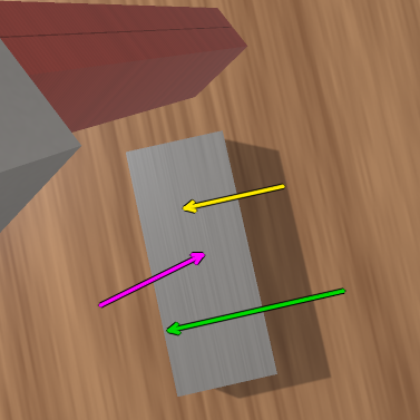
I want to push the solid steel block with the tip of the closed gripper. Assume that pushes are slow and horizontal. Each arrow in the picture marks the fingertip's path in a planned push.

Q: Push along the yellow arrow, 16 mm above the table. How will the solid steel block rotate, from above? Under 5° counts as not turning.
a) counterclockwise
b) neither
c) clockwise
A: a
